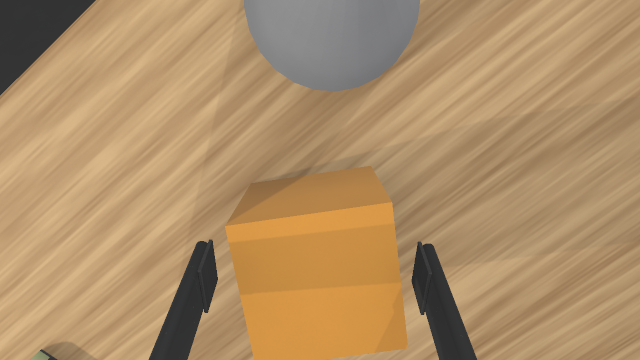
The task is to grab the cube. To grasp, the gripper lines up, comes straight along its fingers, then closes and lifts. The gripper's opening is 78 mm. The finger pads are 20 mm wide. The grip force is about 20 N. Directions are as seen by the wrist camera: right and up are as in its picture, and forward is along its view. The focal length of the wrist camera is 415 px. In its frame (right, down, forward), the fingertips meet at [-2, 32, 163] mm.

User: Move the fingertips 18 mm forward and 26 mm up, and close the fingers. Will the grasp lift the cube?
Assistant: Yes

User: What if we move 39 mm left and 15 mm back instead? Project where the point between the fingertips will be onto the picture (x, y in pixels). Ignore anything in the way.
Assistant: [206, 268]

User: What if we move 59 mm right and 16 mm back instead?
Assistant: [481, 269]

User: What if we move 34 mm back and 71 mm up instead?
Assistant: [313, 54]

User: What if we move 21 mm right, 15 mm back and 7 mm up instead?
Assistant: [373, 250]
